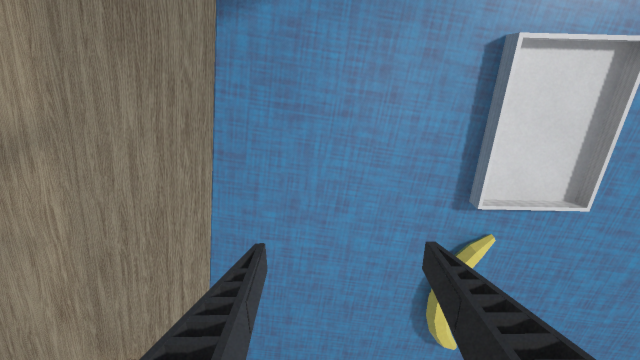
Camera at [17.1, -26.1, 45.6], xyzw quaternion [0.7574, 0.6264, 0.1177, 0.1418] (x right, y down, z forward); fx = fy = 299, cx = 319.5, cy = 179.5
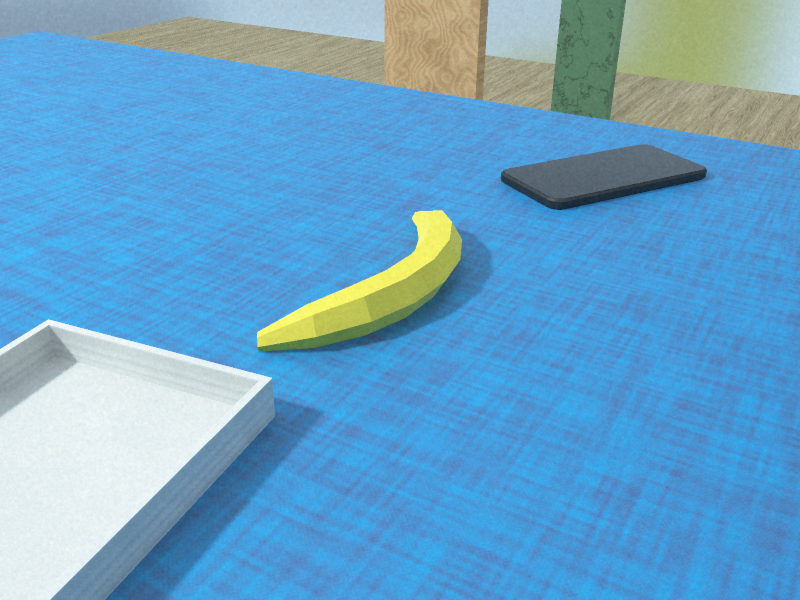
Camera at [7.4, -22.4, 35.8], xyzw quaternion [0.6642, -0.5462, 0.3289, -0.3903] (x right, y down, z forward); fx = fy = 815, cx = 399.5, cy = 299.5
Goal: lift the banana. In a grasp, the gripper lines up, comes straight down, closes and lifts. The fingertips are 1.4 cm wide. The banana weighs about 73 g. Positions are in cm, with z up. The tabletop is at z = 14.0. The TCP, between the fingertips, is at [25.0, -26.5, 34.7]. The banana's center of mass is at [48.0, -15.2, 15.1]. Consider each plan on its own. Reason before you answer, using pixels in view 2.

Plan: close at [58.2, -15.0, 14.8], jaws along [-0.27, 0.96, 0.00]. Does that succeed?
Open fingertips: [378, 211] and [478, 209]
Their height above the table: 0.8 cm
Way in: clear.
The fingers overlap it by 0.2 cm from their tips.
They meet a corner or a slope.
That's too steep for friction to hold.
Answer: No.

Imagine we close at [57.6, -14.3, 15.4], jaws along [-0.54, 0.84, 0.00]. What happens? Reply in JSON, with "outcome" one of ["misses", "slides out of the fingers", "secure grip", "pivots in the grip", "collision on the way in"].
Open fingertips: [369, 210] and [463, 197]
Their height above the table: 1.4 cm
Way in: clear.
Between the pads: nothing. They close 0.3 cm short of it.
Answer: {"outcome": "misses"}

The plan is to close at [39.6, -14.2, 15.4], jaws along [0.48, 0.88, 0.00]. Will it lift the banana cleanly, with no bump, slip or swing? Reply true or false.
Open fingertips: [301, 319] and [407, 368]
Their height above the table: 1.4 cm
Way in: a finger hits the banana at [310, 305].
Answer: false

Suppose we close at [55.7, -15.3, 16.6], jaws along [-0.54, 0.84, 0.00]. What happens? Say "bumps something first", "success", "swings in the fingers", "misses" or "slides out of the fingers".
Open fingertips: [378, 206] and [476, 192]
Their height above the table: 2.6 cm
Way in: clear.
Between the pads: nothing. They close 0.6 cm short of it.
Answer: misses

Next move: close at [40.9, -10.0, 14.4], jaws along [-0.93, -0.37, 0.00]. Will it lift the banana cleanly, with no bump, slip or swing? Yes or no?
Open fingertips: [274, 305] and [283, 374]
Their height above the table: 0.4 cm
Way in: clear.
The fingers overlap it by 1.2 cm from their tips.
Width at the pads: 1.7 cm
Once gripped, the pads press on it about 15° from head-on.
Weight: about 73 g
Center of mass: [404, 273], 8.7 cm horizontally from the middle of where it's gripped
The pads can hold that.
Answer: Yes
